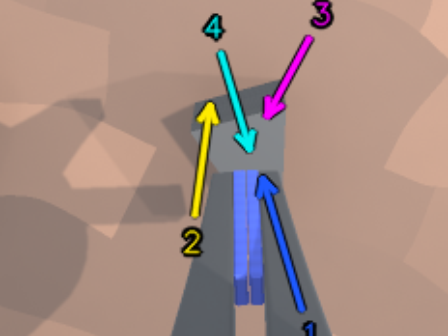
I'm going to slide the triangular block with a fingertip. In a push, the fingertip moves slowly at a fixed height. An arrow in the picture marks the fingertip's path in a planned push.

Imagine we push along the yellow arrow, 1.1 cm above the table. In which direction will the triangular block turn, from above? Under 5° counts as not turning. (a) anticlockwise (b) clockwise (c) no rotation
b
